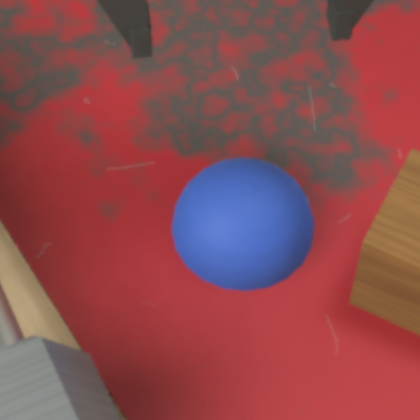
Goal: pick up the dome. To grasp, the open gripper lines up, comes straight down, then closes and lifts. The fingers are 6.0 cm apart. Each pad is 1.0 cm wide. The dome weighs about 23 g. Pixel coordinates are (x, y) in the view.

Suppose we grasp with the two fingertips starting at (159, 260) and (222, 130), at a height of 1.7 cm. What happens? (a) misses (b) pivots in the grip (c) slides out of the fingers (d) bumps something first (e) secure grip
c
